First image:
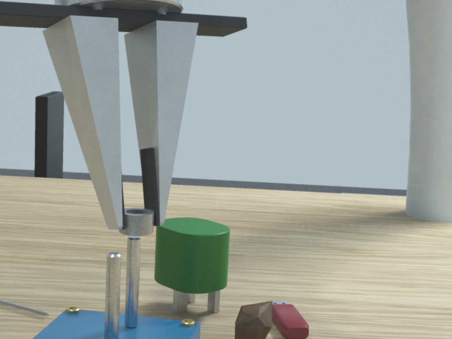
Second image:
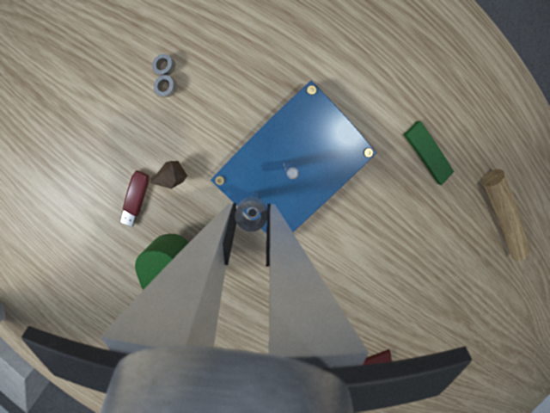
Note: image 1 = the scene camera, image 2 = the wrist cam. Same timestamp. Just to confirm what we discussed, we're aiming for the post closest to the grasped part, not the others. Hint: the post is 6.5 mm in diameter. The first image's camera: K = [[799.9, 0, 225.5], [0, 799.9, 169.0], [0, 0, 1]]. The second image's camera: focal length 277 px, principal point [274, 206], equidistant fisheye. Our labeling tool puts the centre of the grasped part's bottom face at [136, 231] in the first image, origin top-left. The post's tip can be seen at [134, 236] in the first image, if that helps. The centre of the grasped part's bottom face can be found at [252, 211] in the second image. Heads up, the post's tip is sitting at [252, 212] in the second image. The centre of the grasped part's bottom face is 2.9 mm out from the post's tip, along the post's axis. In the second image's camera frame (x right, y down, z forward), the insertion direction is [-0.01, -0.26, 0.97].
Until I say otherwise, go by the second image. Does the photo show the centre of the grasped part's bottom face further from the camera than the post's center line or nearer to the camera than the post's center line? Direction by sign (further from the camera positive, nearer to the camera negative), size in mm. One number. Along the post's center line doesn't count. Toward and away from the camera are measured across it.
-1.6

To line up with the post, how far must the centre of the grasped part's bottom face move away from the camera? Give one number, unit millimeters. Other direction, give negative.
+1.6

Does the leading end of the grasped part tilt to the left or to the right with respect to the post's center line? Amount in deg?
0 degrees
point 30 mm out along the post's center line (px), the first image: [136, 176]
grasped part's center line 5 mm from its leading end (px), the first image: [136, 221]
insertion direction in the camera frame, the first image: [-0.05, 0.99, 0.16]
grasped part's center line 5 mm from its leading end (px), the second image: [251, 213]
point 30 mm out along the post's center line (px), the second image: [248, 231]
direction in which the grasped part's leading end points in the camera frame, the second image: [-0.02, -0.26, 0.97]
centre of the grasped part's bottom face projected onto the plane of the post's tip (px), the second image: [252, 209]
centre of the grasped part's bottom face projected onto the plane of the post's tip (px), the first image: [135, 237]
